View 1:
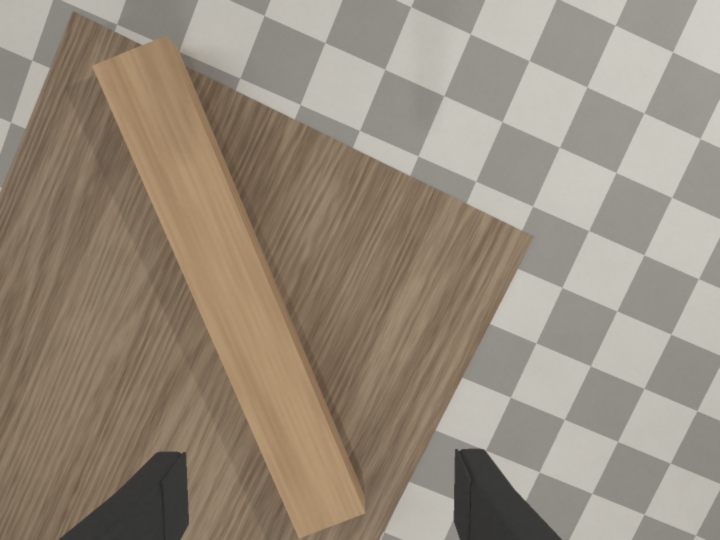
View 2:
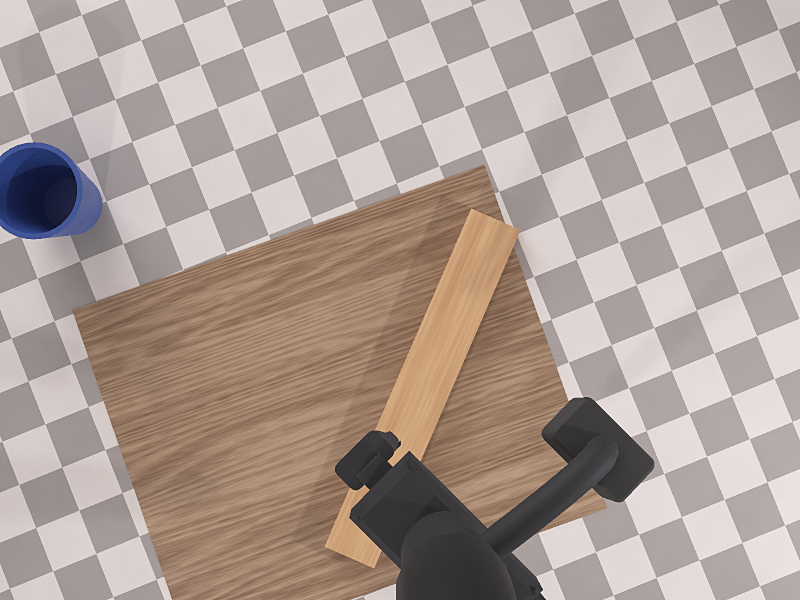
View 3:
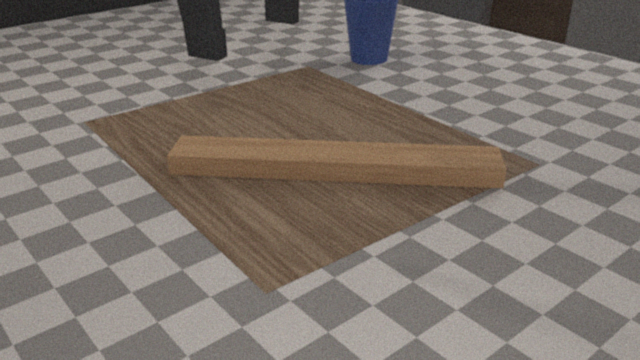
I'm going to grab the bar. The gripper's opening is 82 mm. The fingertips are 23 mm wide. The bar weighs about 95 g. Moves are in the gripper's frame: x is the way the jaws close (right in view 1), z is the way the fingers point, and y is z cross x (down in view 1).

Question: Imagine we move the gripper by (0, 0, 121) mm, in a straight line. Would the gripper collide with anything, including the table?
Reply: Yes
